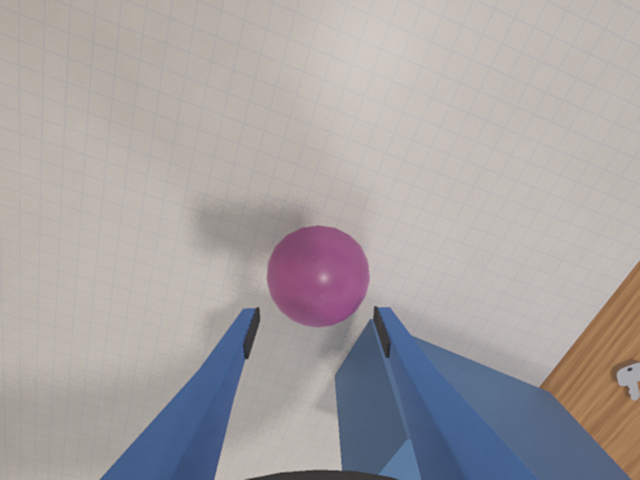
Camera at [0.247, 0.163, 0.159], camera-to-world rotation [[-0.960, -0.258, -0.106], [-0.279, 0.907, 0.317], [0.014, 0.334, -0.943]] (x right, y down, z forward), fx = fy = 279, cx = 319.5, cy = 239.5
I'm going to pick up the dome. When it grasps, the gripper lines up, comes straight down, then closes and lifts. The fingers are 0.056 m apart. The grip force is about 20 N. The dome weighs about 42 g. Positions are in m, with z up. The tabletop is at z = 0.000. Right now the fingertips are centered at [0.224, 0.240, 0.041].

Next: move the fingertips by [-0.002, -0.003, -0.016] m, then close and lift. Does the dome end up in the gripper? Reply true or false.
false
